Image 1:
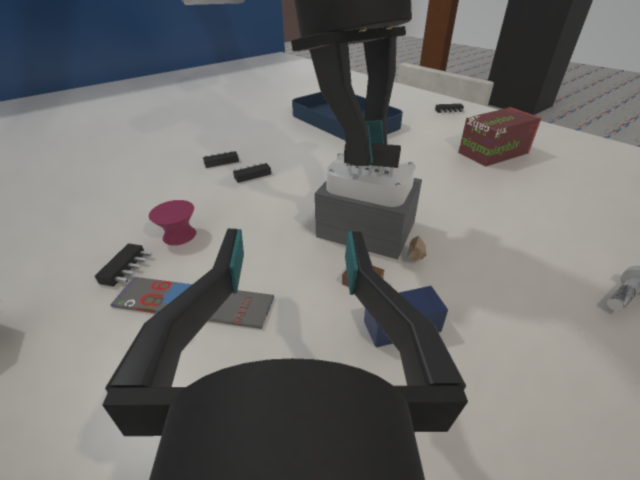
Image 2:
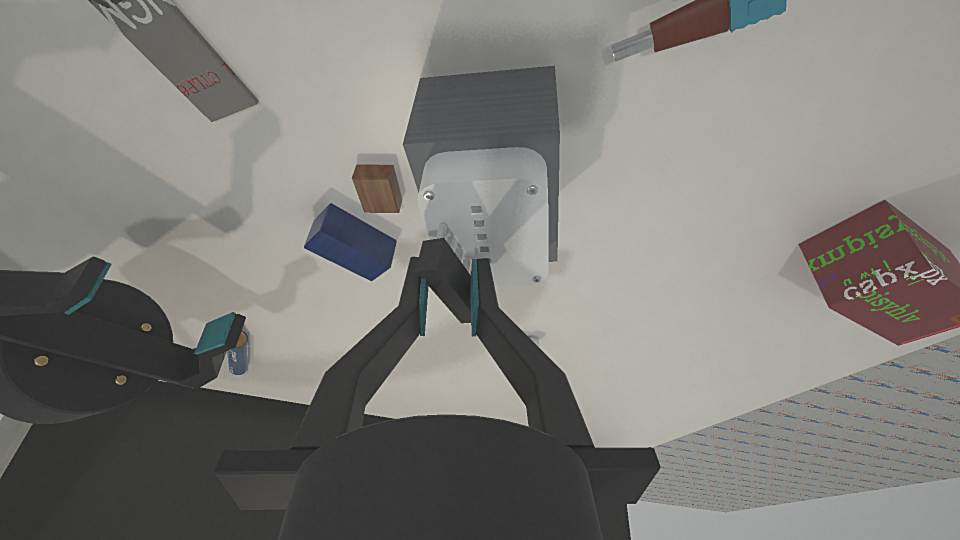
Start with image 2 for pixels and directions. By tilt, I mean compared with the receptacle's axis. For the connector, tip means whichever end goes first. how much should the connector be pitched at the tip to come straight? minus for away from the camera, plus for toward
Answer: -3.1°

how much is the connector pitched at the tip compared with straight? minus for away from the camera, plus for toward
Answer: +3.1°

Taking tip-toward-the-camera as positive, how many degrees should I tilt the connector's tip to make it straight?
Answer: -3.1 degrees

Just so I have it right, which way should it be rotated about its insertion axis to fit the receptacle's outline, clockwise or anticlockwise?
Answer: Clockwise

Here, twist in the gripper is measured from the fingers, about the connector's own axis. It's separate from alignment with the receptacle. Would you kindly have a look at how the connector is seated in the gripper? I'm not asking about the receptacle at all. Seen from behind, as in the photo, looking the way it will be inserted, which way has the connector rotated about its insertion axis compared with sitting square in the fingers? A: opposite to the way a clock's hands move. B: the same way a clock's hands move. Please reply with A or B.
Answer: A

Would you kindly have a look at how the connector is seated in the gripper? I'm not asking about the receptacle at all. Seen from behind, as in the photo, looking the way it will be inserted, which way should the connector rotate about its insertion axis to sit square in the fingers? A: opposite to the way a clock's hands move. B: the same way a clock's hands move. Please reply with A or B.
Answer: B

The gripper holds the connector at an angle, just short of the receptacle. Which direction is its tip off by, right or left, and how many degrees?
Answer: Right, 3.5 degrees

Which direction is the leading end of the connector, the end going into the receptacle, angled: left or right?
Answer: right

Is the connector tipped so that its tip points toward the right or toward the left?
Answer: Its tip points toward the right.

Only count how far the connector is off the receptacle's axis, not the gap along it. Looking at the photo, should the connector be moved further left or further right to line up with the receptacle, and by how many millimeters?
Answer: Further right, 9 mm

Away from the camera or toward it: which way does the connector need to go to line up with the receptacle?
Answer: toward

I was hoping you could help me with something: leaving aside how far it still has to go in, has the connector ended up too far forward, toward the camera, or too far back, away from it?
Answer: back

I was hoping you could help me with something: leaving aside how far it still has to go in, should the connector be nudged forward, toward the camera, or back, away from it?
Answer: forward
